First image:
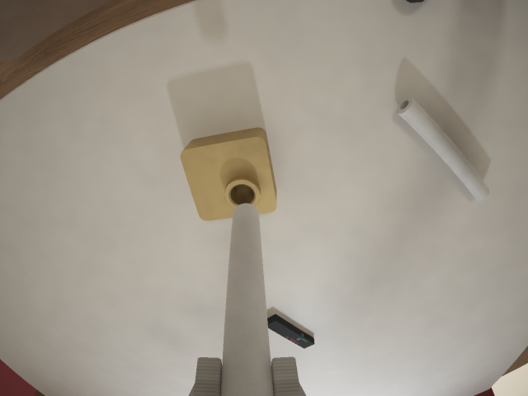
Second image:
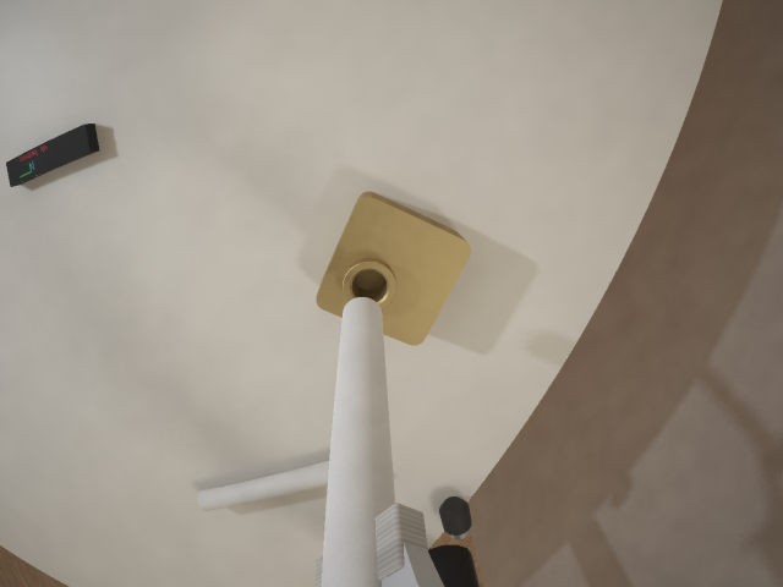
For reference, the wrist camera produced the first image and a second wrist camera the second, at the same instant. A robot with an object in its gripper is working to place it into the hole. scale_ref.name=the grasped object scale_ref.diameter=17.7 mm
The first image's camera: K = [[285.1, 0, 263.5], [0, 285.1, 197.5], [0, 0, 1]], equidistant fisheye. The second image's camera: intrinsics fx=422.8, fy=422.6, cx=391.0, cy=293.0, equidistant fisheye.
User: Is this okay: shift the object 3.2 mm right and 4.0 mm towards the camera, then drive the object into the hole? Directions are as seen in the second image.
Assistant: No. Swing the object's back end 6° towards the camera, pivoting on its tip. Then make that move, and guide it straight in.
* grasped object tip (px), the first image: [246, 215]
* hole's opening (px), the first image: [242, 195]
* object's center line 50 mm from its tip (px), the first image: [245, 261]
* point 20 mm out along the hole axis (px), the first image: [239, 210]
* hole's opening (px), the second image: [369, 287]
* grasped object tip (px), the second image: [362, 314]
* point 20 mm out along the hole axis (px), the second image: [369, 302]
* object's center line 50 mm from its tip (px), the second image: [361, 383]
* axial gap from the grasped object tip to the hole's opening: 25.1 mm
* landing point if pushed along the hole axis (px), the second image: [363, 295]
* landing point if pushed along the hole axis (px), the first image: [248, 196]
